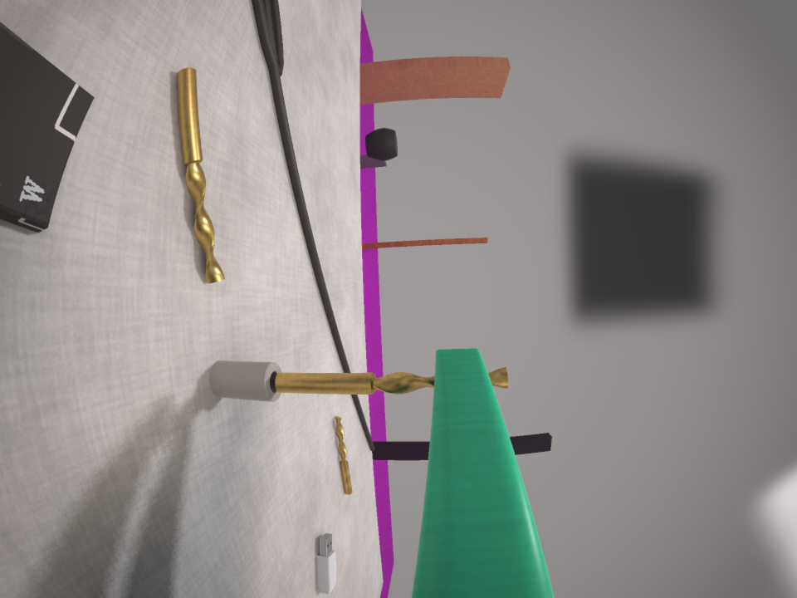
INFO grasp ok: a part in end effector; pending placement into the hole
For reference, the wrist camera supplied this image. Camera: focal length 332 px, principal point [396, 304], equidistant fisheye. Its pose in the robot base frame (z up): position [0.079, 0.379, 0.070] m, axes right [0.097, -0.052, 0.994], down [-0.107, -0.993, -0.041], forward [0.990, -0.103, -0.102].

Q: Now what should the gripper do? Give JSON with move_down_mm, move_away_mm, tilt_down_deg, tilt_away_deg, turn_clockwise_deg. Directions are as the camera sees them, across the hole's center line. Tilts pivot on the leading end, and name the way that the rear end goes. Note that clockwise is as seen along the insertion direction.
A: {"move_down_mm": -0.1, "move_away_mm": 0.0, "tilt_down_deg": 0, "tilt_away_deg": 0, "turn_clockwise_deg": 0}
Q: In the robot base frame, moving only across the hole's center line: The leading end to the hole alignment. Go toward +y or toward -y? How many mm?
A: 0.1 mm +y
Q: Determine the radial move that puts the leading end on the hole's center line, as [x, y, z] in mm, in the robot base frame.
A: [0.0, 0.1, 0.0]
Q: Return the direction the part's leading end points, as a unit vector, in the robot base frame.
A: [0.01, -0.01, -1.00]
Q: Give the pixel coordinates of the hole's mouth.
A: [274, 382]
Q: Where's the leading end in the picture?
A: [277, 382]
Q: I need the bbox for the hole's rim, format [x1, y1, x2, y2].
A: [270, 371, 279, 392]
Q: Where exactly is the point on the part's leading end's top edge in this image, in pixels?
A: [277, 374]
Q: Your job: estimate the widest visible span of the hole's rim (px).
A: 21
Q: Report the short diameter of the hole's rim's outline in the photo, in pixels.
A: 9
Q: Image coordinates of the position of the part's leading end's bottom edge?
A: [277, 390]
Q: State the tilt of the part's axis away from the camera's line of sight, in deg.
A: 63
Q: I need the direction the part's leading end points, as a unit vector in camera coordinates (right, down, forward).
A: [-0.99, 0.05, 0.11]
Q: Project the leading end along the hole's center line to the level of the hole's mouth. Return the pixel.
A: [275, 382]
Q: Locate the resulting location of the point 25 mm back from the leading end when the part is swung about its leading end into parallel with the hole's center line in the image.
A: [355, 384]
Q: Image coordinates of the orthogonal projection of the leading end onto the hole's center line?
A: [277, 382]
